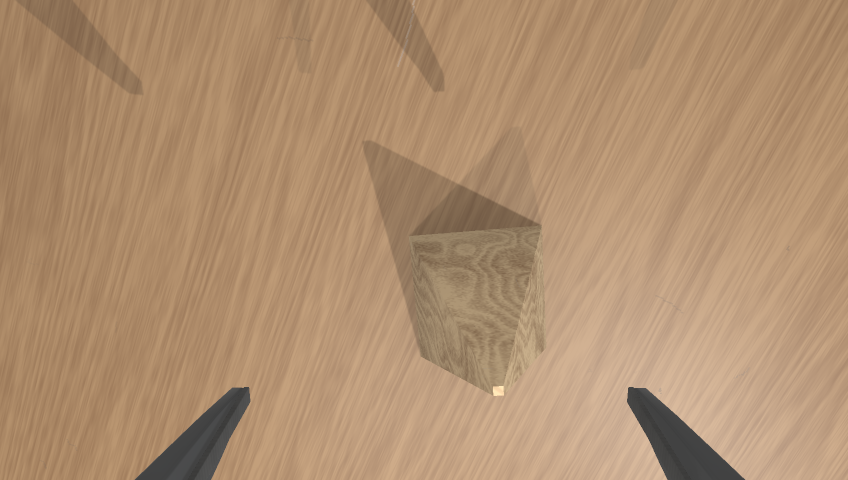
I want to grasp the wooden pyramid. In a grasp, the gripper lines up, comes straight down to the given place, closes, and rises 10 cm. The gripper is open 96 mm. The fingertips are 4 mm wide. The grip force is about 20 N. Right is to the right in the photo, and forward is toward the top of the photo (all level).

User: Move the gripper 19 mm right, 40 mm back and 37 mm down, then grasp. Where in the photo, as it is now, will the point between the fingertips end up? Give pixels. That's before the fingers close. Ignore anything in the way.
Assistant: [494, 444]

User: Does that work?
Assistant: No

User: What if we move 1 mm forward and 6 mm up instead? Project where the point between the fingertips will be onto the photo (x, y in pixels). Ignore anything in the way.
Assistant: [437, 402]

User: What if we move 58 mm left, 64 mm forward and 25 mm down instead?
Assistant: [222, 130]

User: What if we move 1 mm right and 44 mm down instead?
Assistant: [439, 324]

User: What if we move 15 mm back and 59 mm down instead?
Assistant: [436, 345]

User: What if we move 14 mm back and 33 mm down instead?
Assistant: [436, 380]

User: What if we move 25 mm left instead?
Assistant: [340, 392]

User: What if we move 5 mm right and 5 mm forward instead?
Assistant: [456, 375]
